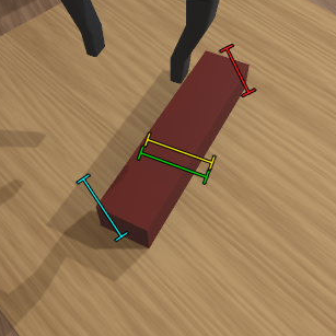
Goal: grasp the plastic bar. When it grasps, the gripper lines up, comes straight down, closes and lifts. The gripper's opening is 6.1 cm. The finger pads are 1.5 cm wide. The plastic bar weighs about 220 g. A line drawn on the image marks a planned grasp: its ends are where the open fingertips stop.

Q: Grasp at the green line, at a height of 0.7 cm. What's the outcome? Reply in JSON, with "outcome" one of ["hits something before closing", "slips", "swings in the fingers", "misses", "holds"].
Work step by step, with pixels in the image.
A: Open fingertips: [140, 152] and [206, 177]
Way in: clear.
The fingers overlap it by 2.3 cm from their tips.
Width at the pads: 4.3 cm
Once gripped, the pads press on it head-on.
Weight: about 220 g
Center of mass: [180, 139], 2.1 cm horizontally from the middle of where it's gripped
The pads can hold that.
Answer: {"outcome": "holds"}
